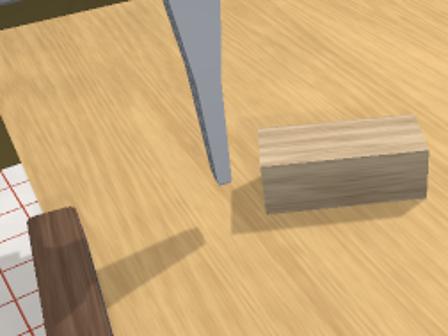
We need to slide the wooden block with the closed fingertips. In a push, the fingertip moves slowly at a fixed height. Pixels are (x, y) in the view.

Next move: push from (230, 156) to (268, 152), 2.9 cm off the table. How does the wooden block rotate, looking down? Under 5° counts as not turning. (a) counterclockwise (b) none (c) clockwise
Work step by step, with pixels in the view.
In the view, it goes mostly right.
The center of mass is at (341, 163). Projected to the push's height, it's at (341, 145).
The push's line passes through the center of mass.
Pushing right, through the center of mass, slides it with almost no turn.
Answer: b
